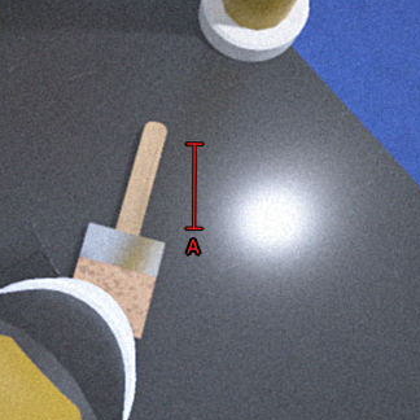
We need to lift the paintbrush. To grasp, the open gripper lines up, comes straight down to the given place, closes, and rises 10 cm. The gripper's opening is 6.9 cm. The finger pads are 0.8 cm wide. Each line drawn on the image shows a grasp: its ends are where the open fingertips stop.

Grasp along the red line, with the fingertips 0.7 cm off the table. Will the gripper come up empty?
Yes.
